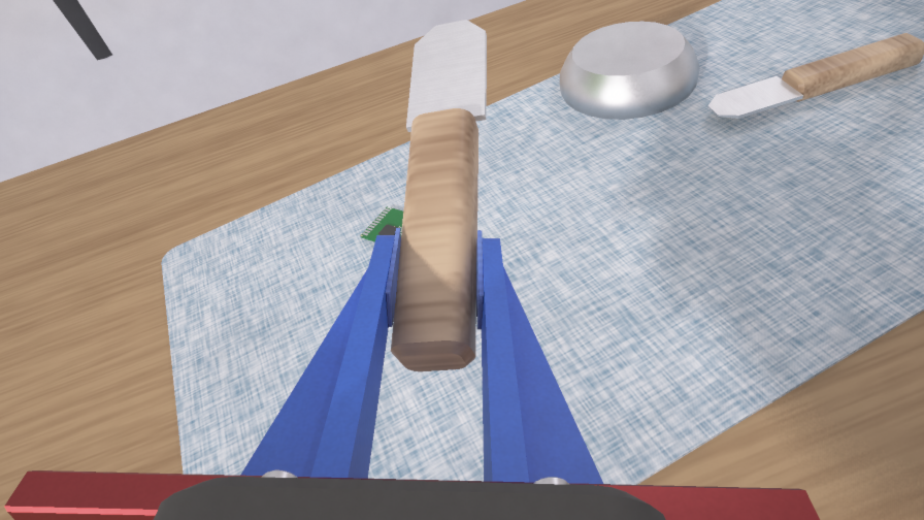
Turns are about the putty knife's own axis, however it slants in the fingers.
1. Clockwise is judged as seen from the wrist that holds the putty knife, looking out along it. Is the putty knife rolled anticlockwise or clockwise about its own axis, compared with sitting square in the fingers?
anticlockwise
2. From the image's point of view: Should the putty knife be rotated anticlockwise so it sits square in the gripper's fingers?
no
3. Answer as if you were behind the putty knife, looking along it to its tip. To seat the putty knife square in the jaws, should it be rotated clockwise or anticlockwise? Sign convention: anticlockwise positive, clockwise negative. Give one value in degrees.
-15
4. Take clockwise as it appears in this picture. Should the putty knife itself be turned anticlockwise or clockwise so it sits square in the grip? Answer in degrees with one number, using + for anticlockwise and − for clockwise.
-15
